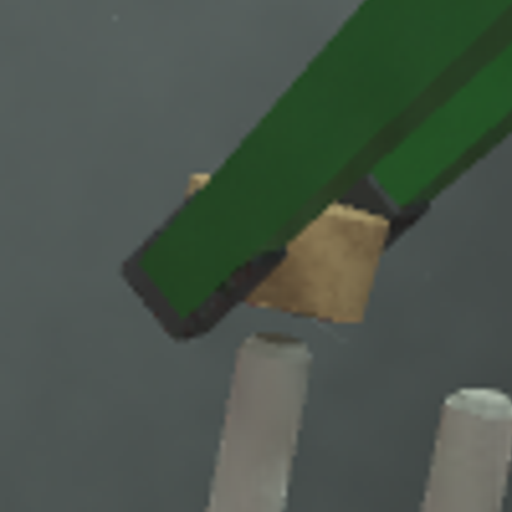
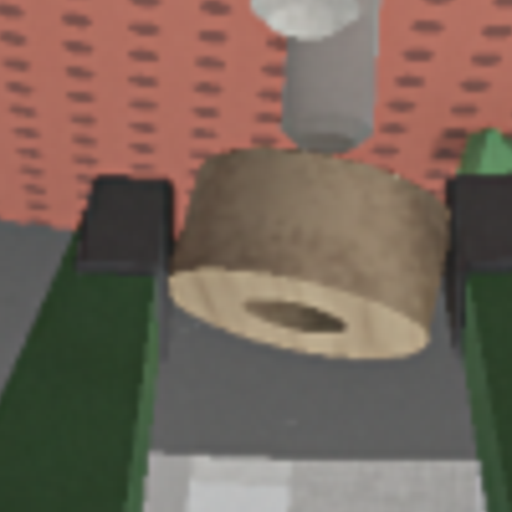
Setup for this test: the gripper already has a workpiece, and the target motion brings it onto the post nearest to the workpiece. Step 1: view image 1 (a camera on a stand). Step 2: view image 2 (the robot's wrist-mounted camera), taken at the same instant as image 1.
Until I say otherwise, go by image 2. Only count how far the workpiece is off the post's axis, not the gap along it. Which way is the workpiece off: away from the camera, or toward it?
away
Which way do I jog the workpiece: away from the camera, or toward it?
toward
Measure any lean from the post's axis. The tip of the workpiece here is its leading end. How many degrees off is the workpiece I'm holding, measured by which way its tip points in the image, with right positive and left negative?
9°
